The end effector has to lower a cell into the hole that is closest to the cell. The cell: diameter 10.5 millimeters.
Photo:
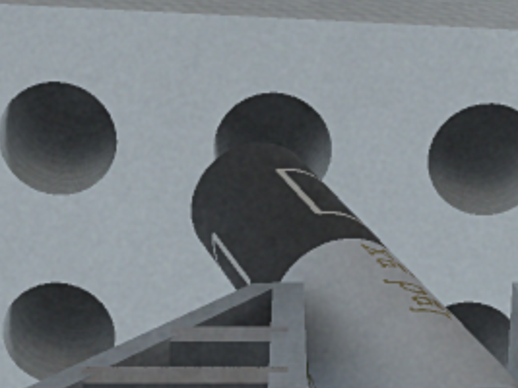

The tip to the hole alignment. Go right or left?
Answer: right
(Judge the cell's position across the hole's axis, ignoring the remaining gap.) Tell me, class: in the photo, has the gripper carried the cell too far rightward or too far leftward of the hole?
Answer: It has carried it too far leftward.
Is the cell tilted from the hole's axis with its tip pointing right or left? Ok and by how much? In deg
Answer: 19° left
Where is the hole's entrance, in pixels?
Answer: (272, 149)
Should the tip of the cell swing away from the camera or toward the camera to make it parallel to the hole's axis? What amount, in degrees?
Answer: 0°
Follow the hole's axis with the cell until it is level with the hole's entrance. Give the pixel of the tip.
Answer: (256, 123)
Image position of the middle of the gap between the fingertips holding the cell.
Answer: (405, 358)
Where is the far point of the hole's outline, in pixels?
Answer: (270, 205)
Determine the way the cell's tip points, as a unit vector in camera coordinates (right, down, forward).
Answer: [-0.32, -0.43, 0.85]
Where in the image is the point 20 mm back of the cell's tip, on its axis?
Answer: (336, 302)
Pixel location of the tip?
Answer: (252, 202)
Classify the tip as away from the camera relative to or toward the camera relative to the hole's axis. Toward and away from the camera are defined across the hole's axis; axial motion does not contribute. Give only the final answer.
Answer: toward
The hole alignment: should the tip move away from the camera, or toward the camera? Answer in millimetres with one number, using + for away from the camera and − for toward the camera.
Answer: 2
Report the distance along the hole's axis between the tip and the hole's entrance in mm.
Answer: 21 mm
